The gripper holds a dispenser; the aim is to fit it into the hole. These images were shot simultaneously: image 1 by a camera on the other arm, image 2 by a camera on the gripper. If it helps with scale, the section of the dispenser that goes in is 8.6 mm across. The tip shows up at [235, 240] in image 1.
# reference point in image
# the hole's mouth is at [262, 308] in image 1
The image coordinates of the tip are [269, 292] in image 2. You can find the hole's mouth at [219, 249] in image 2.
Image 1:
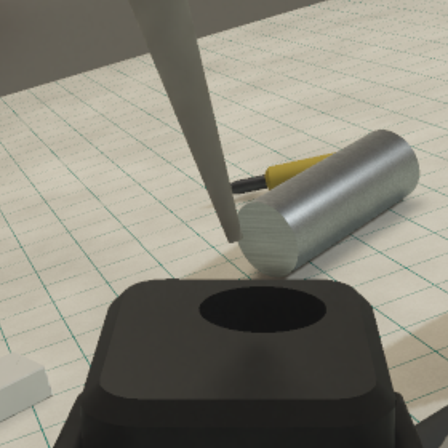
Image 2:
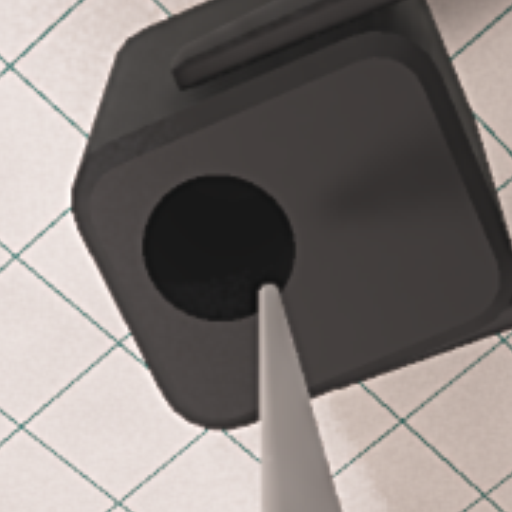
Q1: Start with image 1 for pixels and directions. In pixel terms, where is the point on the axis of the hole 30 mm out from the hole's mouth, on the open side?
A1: [263, 56]
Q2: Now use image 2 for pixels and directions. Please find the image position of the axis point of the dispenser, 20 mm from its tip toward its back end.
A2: [287, 420]
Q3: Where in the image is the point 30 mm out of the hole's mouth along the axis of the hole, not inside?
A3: [208, 352]
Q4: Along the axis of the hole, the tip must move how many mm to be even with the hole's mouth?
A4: 9.8 mm
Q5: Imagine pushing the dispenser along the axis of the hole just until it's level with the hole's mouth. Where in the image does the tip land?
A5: [270, 261]
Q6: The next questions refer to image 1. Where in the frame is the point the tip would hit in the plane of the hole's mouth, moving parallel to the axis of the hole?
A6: [235, 321]
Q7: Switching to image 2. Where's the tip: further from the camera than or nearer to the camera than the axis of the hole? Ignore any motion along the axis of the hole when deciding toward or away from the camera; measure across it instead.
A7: further
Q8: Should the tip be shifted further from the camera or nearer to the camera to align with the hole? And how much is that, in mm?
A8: 0.8 mm nearer
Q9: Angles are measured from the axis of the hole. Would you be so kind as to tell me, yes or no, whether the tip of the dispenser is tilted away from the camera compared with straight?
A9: No
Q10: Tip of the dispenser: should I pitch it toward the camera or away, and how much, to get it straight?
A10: Away, 16°
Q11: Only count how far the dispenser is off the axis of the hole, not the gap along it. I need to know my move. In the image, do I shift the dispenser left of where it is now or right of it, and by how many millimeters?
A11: Left of it, 5.1 mm
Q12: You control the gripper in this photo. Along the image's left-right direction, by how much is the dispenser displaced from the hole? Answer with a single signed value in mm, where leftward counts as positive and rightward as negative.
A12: -5.1 mm
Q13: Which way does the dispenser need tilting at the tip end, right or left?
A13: Right
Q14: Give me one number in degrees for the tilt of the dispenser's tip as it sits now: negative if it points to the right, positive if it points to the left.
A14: +6°
